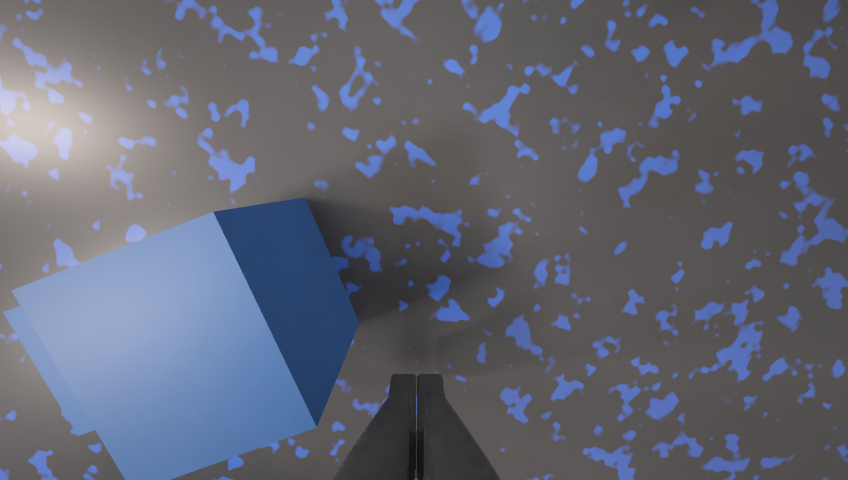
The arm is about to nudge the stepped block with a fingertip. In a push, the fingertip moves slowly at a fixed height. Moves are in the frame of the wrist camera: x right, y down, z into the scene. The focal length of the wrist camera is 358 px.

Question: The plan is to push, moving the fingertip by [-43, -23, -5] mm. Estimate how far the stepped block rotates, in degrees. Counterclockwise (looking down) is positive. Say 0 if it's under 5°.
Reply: 19

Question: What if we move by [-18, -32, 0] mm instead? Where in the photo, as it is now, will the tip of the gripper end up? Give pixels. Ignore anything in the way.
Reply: [360, 297]
